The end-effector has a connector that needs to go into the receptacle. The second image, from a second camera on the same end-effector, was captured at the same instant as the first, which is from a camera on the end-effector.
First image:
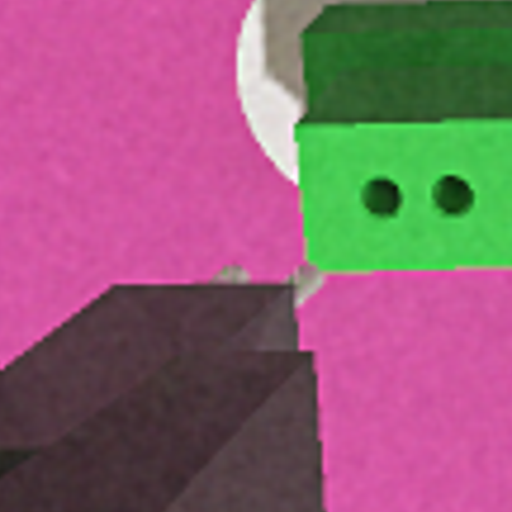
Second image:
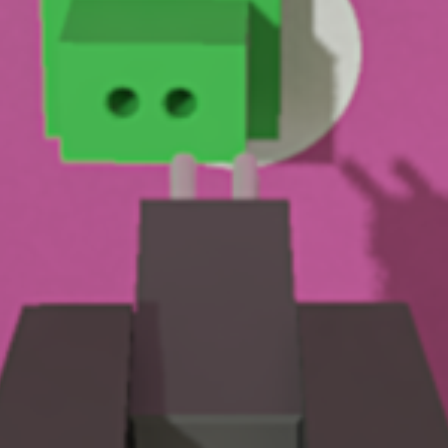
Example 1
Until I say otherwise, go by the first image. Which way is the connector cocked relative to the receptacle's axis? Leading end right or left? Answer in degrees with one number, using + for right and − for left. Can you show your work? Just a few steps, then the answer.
Leading end at x=272, y=277
10 mm back along its center line: x=192, y=345
If it were straight, that would be at x=204, y=365
The difference has a component of 10.8 px left
At about 23.22 px/mm, that's 10.8 / 23.22 = 0.5 mm
Its back end leans asin(0.5 / 10) = 3° that way, so its leading end points right
=> 3

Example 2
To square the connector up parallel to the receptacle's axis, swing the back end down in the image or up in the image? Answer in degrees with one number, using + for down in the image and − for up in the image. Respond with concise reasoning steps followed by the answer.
Leading end at x=272, y=277
10 mm back along its center line: x=192, y=345
If it were straight, that would be at x=204, y=365
The difference has a component of 19.6 px up in the image
At about 21.5 px/mm, that's 19.6 / 21.5 = 0.9 mm
Its back end leans asin(0.9 / 10) = 5° that way, so its leading end points down in the image
=> 5
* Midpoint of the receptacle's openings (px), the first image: x=414, y=196
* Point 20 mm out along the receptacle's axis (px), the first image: x=300, y=360
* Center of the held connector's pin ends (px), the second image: x=214, y=164
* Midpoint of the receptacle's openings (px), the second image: x=152, y=104
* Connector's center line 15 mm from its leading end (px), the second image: x=215, y=300
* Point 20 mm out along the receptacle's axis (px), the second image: x=127, y=239
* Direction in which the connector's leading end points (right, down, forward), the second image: [-0.01, -0.47, 0.88]
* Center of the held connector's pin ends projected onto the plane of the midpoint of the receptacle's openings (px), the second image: x=221, y=102
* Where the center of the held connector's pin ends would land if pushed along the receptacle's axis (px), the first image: x=329, y=202

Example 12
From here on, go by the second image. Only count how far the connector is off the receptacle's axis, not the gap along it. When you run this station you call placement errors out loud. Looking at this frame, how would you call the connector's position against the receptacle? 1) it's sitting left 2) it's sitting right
2

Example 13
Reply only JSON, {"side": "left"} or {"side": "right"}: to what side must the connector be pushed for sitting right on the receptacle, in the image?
{"side": "left"}
